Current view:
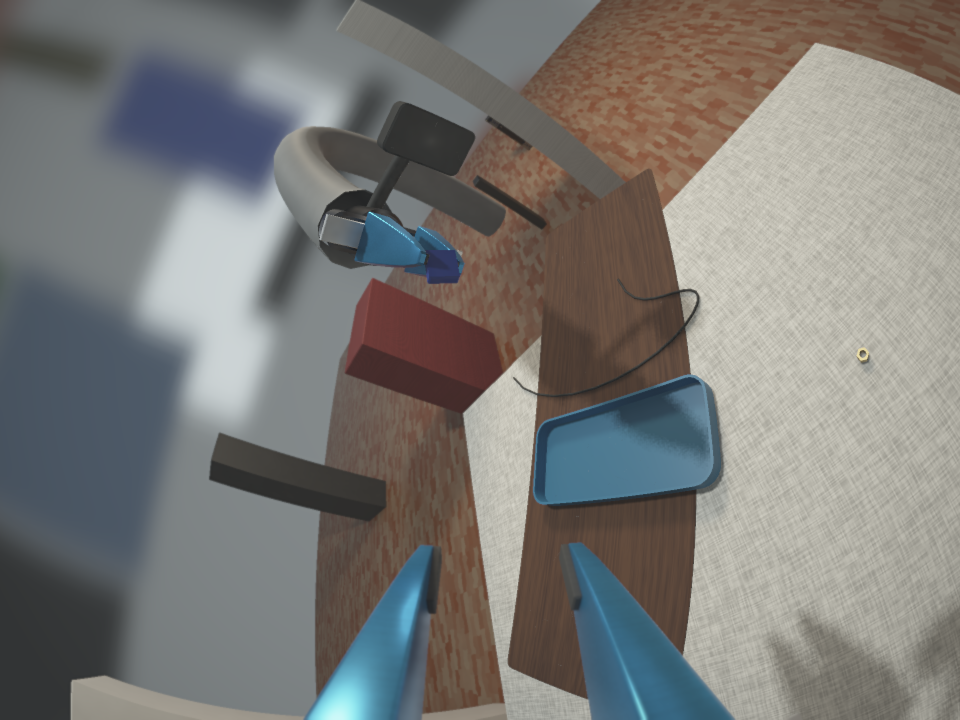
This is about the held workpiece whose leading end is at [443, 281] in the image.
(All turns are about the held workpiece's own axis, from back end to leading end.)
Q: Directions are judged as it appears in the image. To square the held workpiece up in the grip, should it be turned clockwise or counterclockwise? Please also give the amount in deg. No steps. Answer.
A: 22° clockwise
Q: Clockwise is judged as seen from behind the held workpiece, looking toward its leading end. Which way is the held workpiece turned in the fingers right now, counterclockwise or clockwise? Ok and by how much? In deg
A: 22° clockwise
